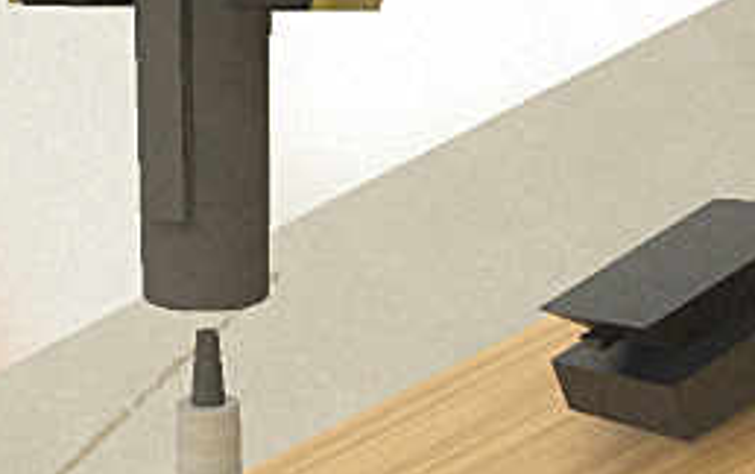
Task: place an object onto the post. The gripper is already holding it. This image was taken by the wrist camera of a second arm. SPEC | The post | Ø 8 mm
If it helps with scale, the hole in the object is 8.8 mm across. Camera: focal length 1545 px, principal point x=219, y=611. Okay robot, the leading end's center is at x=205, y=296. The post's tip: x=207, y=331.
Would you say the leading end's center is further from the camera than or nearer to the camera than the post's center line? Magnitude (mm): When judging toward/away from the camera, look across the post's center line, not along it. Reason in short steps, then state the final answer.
Leading end at x=205, y=296, post at x=207, y=331
Gap along the axis ≈ 7.5 mm
Pushed straight on, it lands at x=206, y=370
Its miss has a component of 39.0 px nearer to the camera
Scale that way ≈ 2.64 px/mm
Offset = 39.0 / 2.64 = 14.8 mm
So: 14.8 mm nearer
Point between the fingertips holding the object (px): x=197, y=8
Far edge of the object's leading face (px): x=205, y=281
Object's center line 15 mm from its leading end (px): x=204, y=140
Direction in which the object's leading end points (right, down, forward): [0.01, 0.90, 0.43]
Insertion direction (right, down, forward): [0.01, 0.90, 0.43]
